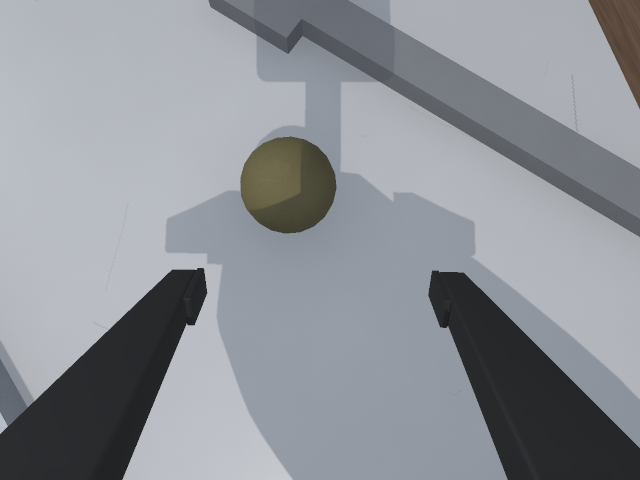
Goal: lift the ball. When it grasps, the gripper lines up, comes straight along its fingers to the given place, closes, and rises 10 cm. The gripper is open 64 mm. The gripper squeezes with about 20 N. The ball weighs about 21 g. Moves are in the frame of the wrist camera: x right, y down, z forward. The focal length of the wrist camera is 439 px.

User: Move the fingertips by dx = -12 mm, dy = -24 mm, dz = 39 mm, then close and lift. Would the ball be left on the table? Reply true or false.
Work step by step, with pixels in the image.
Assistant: Open fingertips: [201, 207] and [372, 209]
Their height above the table: 39 mm
Way in: clear.
Between the pads: nothing. They close 4 mm short of it.
Answer: true
